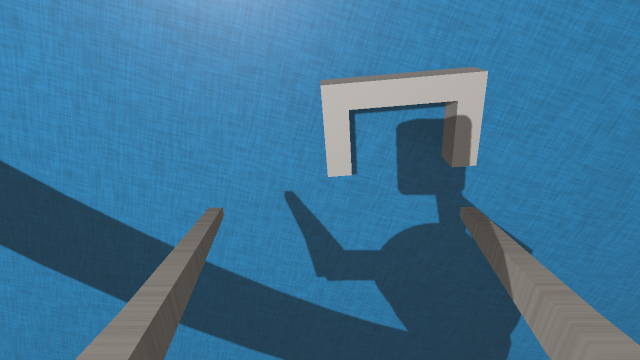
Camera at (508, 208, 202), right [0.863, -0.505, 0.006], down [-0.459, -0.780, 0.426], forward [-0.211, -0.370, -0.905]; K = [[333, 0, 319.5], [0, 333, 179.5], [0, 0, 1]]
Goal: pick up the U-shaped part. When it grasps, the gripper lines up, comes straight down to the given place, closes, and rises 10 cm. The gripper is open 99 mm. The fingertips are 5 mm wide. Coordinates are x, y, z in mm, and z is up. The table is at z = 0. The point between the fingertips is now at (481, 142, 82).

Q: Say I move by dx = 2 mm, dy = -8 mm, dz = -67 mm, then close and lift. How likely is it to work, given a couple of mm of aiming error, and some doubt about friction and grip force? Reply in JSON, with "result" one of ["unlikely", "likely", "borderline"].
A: {"result": "likely"}
